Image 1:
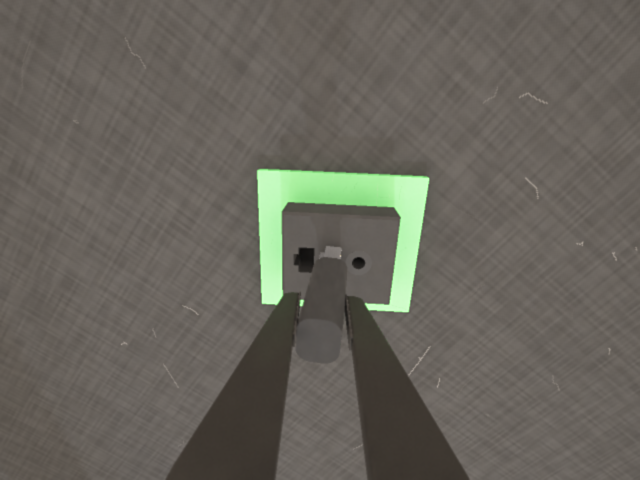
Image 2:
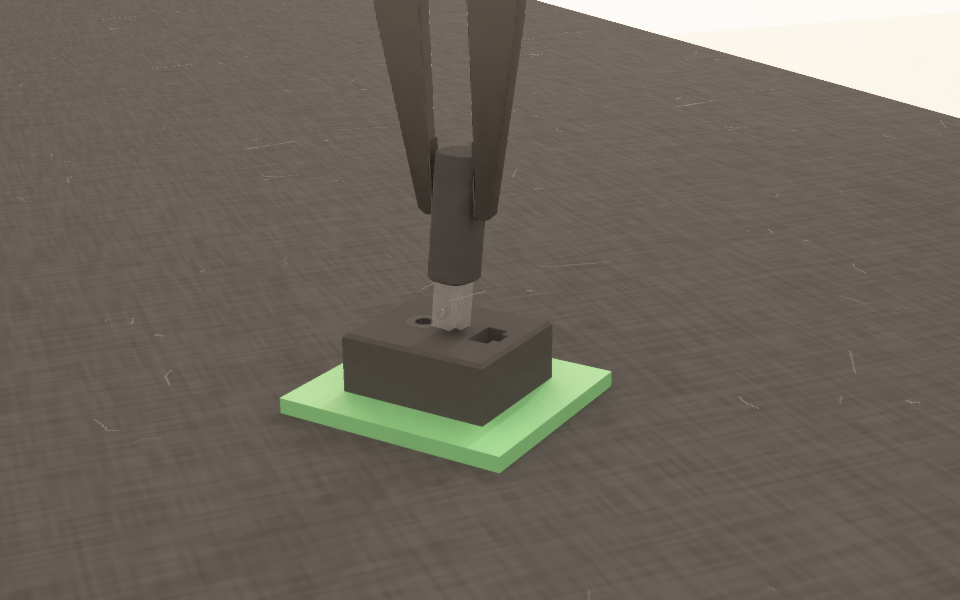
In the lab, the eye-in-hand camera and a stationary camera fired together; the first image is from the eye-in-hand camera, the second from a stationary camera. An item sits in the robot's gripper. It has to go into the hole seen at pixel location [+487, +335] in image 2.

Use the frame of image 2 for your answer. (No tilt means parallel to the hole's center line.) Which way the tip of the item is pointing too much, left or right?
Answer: It points too much to the left.
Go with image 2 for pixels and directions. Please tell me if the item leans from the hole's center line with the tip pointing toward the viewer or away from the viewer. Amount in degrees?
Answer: 1° toward
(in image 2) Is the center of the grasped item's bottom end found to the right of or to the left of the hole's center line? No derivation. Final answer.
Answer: Left
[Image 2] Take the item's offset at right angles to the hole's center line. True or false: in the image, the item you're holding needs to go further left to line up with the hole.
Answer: False
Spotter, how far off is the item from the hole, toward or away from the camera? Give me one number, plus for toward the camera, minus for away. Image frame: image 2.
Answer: -4.2 mm
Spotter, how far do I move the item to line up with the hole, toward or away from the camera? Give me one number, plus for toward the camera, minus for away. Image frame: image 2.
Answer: +4.2 mm
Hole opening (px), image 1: (306, 260)
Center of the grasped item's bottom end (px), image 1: (332, 258)
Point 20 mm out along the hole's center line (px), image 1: (301, 280)
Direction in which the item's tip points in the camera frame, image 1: [0.11, -0.42, 0.90]
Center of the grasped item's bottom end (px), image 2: (450, 324)
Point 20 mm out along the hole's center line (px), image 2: (487, 273)
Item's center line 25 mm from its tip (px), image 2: (456, 246)
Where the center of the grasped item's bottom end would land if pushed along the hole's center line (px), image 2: (451, 330)
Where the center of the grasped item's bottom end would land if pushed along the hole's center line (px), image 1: (332, 256)
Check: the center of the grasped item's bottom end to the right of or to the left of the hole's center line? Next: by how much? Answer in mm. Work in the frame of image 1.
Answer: 11.4 mm right
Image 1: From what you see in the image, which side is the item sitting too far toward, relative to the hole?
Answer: The right
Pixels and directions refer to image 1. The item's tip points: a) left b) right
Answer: b
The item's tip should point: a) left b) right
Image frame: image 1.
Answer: a
